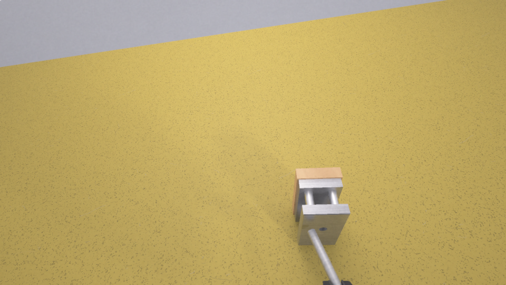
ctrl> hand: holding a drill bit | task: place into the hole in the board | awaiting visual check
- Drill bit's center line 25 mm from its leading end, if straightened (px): (318, 279)
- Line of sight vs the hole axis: 68°
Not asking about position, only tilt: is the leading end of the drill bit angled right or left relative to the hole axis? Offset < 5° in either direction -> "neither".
Left
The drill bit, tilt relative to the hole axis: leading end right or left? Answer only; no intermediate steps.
Left
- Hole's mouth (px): (323, 229)
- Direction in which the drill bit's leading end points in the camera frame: [-0.27, -0.66, 0.70]
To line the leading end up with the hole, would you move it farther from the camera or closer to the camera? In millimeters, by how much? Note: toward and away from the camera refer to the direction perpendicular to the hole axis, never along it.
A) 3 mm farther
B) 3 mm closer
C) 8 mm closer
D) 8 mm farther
D
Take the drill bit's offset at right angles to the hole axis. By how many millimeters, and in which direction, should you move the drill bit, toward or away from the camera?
8 mm away from the camera
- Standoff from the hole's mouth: 3 mm
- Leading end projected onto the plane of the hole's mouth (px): (309, 224)
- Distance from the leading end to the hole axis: 11 mm
